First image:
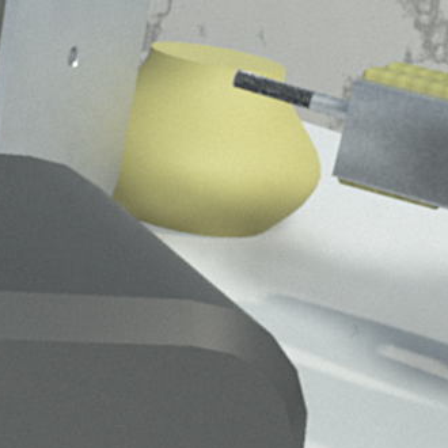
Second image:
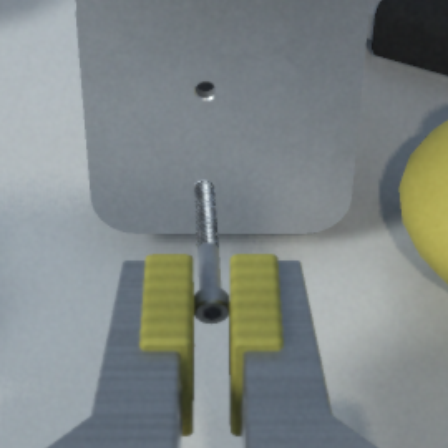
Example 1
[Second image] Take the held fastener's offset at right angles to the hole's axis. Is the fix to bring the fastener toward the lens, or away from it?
Away from the lens, 3.0 mm.
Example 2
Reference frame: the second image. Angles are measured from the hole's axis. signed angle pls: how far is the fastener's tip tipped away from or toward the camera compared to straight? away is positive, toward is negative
-3°
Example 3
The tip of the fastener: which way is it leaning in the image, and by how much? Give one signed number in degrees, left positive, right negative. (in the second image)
3°
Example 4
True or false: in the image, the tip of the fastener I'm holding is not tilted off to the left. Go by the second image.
False
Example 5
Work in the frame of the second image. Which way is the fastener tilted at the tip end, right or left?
Left
